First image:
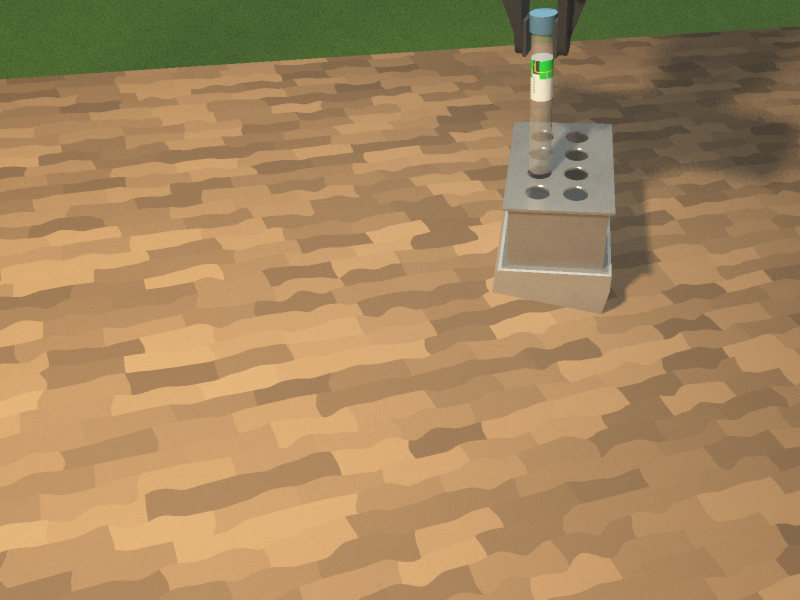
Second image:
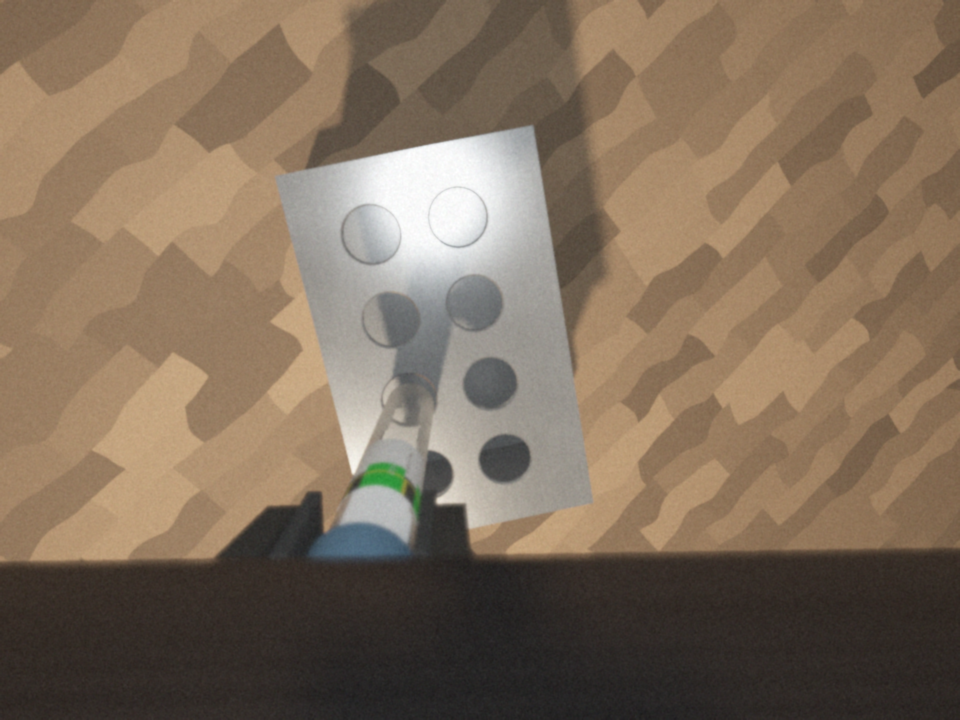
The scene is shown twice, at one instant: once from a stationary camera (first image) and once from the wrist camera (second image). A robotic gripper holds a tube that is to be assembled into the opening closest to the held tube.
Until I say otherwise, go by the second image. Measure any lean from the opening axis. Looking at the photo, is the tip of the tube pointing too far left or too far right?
It's pointing too far right.
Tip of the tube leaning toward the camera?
No
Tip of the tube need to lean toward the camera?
Yes
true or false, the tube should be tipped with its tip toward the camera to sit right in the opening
true
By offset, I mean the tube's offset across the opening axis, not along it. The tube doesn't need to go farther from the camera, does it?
No, it doesn't.
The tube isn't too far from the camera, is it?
Yes, it is.
